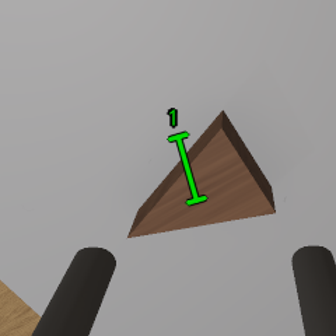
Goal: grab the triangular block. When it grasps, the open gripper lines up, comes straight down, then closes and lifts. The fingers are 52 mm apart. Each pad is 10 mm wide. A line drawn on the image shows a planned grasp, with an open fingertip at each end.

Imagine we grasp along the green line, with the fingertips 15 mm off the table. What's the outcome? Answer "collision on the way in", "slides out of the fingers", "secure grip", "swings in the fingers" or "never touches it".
collision on the way in
